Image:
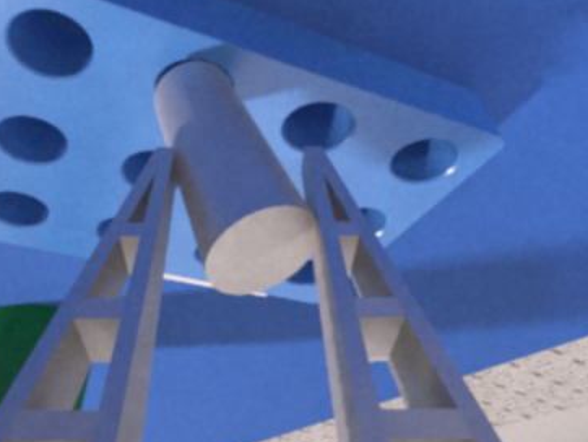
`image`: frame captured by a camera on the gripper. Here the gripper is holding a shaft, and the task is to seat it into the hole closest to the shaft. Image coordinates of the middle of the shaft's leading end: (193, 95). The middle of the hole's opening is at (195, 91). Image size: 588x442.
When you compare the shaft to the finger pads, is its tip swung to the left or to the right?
Left
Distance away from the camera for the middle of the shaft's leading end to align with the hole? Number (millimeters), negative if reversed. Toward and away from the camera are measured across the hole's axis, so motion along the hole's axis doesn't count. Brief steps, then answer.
Tip at (193, 95), hole at (195, 91)
Gap along the axis ≈ 4.8 mm
Pushed straight in, it lands at (194, 84)
Its miss has a component of 6.7 px nearer to the camera
Scale that way ≈ 2.67 px/mm
Offset = 6.7 / 2.67 = 2.5 mm
=> 2.5
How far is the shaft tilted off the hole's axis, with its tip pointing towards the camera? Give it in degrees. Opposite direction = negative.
-12
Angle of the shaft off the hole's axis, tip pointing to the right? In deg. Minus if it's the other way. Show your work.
Tip at (193, 95)
50 mm back along its center line: (259, 242)
If it were straight, that would be at (169, 281)
The difference has a component of 83.1 px to the right
At about 5.58 px/mm, that's 83.1 / 5.58 = 14.9 mm
Its tail end leans asin(14.9 / 50) = 17° that way, so its tip points to the left
=> -17
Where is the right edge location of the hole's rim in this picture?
(232, 95)
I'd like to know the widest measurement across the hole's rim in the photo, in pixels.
77 px
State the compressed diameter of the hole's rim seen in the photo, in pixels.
57 px
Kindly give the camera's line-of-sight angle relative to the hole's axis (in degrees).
42 deg
